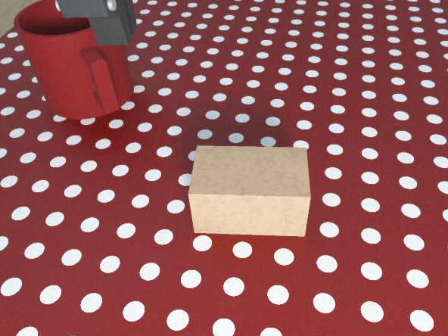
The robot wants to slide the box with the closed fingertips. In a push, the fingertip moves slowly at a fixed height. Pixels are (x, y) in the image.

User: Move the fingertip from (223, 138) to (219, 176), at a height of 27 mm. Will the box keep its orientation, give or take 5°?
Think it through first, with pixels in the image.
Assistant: In the image, it goes mostly down.
The center of mass is at (250, 190). Projected to the push's height, it's at (250, 183).
The push's line passes left of the center of mass.
Pushing down, left of the center of mass, turns it counterclockwise.
Answer: No.
